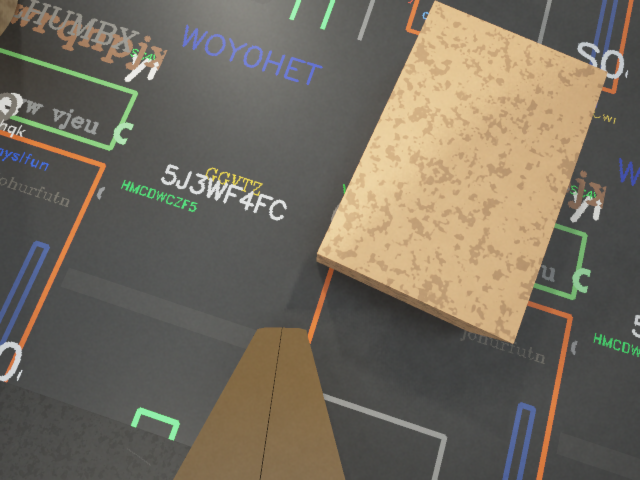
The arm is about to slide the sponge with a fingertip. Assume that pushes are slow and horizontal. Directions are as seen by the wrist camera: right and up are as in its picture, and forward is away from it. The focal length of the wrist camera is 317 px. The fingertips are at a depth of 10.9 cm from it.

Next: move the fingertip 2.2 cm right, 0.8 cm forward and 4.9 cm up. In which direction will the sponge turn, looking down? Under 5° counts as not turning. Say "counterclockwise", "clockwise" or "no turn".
clockwise
